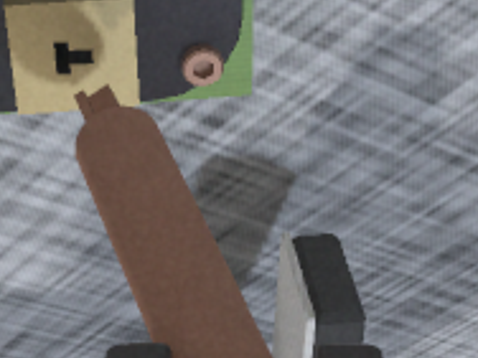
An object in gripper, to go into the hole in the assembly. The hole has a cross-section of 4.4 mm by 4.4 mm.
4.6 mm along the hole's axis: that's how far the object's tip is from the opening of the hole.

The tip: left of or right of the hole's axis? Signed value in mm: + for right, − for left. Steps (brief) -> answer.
Tip at [96, 97], hole at [74, 57]
Gap along the axis ≈ 4.6 mm
Pushed straight in, it lands at [94, 76]
Its miss has a component of 17.7 px right
Scale that way ≈ 8.26 px/mm
Offset = 17.7 / 8.26 = 2.1 mm
=> 2.1
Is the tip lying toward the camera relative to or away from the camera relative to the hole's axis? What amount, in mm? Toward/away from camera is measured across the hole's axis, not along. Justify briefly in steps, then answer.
Tip at [96, 97], hole at [74, 57]
Gap along the axis ≈ 4.6 mm
Pushed straight in, it lands at [94, 76]
Its miss has a component of 20.3 px away from the camera
Scale that way ≈ 7.14 px/mm
Offset = 20.3 / 7.14 = 2.8 mm
=> away, 2.8 mm
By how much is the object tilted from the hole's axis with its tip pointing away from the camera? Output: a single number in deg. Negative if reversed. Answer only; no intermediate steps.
0
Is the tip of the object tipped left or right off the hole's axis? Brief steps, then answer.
Tip at [96, 97]
30 mm back along its center line: [164, 247]
If it were straight, that would be at [114, 255]
The difference has a component of 50.8 px right
At about 9.44 px/mm, that's 50.8 / 9.44 = 5.4 mm
Its rear end leans asin(5.4 / 30) = 10° that way, so its tip points left
=> left
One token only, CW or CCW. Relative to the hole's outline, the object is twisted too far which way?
CCW
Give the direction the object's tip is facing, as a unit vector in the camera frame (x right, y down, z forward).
[-0.31, -0.67, 0.67]
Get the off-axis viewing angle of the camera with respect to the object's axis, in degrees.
35°
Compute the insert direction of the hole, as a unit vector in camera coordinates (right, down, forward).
[-0.13, -0.70, 0.70]
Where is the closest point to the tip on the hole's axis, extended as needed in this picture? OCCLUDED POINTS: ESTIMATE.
[76, 78]
